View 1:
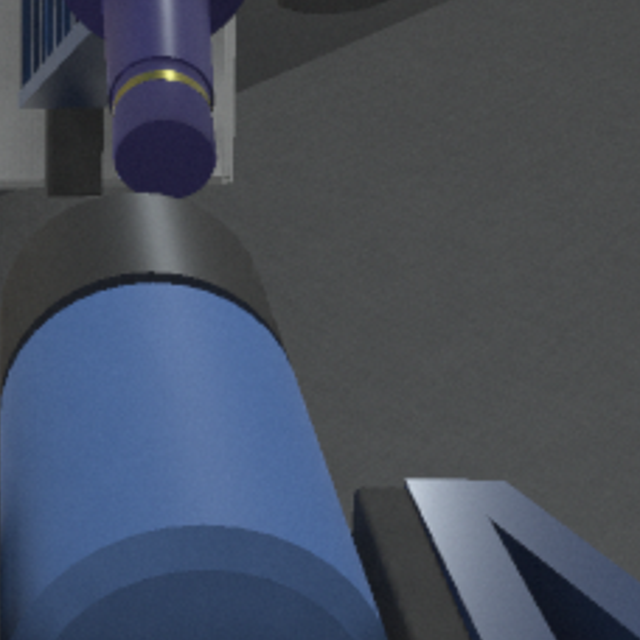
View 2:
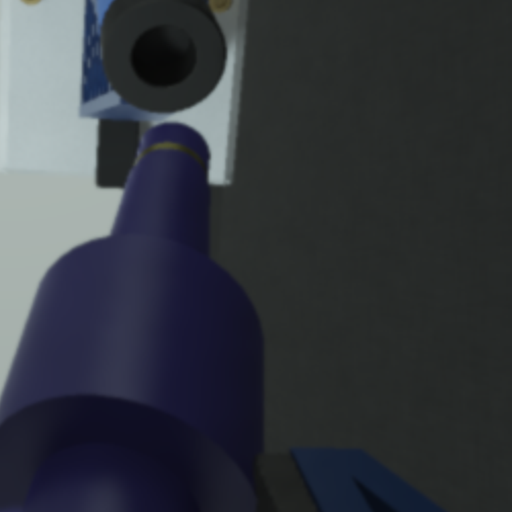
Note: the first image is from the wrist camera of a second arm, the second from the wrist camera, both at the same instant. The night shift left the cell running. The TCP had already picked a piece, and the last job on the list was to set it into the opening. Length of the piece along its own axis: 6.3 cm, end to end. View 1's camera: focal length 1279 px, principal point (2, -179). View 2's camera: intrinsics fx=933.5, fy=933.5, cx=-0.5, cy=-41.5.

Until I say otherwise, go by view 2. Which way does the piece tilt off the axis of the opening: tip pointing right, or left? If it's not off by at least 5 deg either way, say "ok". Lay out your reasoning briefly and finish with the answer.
Tip at (174, 151)
30 mm back along its center line: (136, 380)
If it were straight, that would be at (224, 360)
The difference has a component of 91.0 px left
At about 15.51 px/mm, that's 91.0 / 15.51 = 5.9 mm
Its rear end leans asin(5.9 / 30) = 11° that way, so its tip points right
So: Right
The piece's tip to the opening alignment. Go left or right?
Right
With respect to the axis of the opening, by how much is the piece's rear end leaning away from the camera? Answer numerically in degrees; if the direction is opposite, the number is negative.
1
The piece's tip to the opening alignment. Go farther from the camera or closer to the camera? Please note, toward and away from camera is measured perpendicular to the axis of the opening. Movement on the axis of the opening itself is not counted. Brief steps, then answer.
View 2: tip at (174, 151), opening at (164, 57)
View 1: tip at (164, 160), opening at (131, 308)
Let g be the gap along the axis, d the offset away from view 2's camera, and s the offset to the right in view 2
s ≈ -1.4 mm
In view 2 it looks 8.8 mm out along the axis: 0.36 g + 0.93 d + 0.02 s = 8.8
In view 1 it looks 8.5 mm out along the axis: 0.55 g - 0.38 d - 0.75 s = 8.5
Solving: g = 15.9 mm, d = 3.4 mm
So: Closer
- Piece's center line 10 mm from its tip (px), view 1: (159, 73)
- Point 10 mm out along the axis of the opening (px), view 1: (115, 211)
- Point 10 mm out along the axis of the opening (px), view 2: (174, 91)
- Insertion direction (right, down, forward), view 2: [0.07, -0.25, 0.97]
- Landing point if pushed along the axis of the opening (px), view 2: (159, 88)
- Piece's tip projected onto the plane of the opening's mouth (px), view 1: (202, 302)
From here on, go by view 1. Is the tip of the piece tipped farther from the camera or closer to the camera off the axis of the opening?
Farther
